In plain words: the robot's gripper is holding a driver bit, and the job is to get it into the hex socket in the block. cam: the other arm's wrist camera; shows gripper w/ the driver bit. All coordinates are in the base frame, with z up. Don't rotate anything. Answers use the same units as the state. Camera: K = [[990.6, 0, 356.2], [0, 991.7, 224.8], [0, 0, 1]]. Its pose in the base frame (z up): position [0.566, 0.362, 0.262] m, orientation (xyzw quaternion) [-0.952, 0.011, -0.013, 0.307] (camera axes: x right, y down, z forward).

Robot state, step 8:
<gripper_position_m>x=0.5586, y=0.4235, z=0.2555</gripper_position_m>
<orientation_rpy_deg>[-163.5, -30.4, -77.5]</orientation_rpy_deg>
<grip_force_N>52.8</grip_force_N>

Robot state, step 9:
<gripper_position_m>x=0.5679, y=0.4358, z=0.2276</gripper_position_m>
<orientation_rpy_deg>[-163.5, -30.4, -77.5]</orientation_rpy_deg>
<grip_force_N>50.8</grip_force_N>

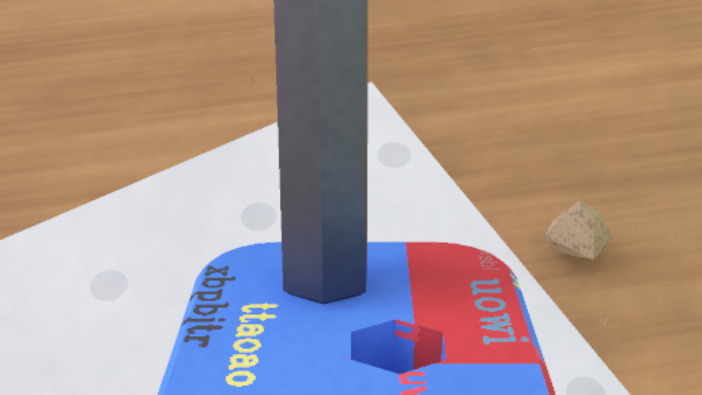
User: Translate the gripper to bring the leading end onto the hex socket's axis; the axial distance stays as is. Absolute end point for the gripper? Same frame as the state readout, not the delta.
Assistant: x=0.5737, y=0.4267, z=0.2331
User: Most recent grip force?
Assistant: 50.8 N
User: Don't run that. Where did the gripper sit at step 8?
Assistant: x=0.5586, y=0.4235, z=0.2555
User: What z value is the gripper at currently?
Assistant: 0.2276
